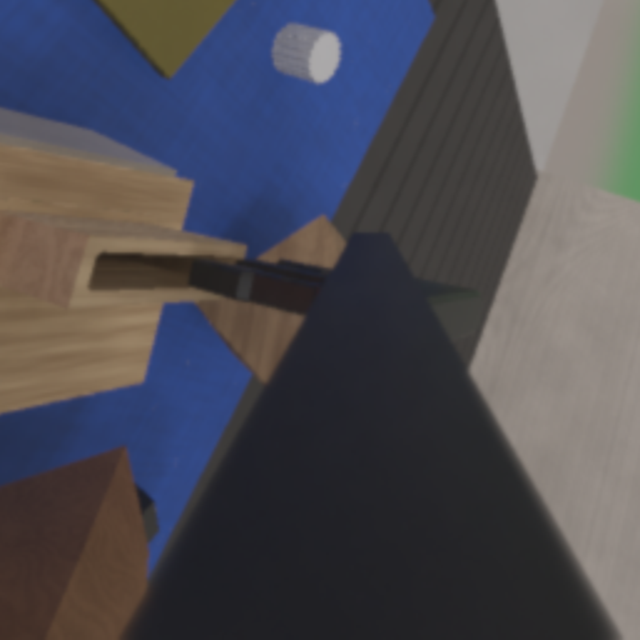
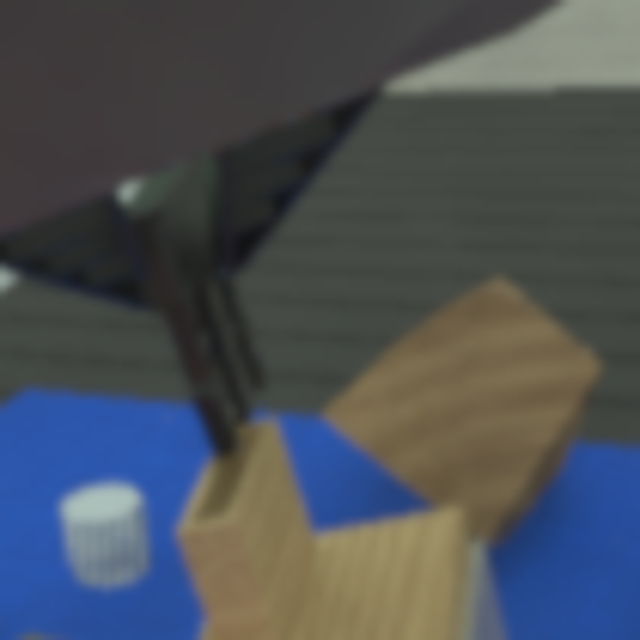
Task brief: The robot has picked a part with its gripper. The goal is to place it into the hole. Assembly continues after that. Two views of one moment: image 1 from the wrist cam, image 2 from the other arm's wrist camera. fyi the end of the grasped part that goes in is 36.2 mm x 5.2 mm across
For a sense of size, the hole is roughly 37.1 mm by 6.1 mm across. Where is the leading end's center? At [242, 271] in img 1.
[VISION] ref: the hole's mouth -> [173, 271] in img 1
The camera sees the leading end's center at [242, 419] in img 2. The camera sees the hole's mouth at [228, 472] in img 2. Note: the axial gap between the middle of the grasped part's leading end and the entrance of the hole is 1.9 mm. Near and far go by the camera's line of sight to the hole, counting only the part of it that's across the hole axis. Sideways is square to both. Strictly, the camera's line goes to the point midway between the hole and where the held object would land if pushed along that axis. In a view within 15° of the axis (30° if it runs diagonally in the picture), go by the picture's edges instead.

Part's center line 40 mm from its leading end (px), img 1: [414, 311]
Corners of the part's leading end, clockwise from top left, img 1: [193, 257], [286, 259], [281, 282], [186, 287]
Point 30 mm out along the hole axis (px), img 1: [306, 307]
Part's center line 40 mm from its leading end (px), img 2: [173, 216]
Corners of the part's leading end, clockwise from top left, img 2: [244, 389], [269, 382], [240, 453], [213, 459]
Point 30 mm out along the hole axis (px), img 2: [176, 316]
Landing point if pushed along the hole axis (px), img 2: [245, 428]
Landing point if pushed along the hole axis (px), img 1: [235, 269]

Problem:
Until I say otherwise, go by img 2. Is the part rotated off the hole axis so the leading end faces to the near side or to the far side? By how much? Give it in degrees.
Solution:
0 degrees

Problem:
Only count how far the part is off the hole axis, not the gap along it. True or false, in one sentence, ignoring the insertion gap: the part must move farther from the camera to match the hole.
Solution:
False, it must not move farther from the camera.

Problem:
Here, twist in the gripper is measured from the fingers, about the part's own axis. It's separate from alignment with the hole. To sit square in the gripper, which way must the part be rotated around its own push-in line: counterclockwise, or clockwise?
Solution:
It must be rotated counterclockwise, by 19 degrees.

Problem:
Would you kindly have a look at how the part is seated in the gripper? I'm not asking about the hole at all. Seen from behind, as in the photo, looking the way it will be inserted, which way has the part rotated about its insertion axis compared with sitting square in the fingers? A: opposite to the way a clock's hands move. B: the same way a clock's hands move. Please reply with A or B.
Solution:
B

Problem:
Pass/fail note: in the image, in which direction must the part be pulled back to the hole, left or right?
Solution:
Left

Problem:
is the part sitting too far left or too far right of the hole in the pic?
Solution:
too far right

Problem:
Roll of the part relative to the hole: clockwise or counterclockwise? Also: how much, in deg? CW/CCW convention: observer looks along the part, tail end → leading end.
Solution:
Counterclockwise, 1 degree

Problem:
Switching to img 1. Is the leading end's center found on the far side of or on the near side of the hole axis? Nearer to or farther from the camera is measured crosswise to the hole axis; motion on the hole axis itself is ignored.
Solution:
Far side

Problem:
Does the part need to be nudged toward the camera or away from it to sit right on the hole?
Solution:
Toward it
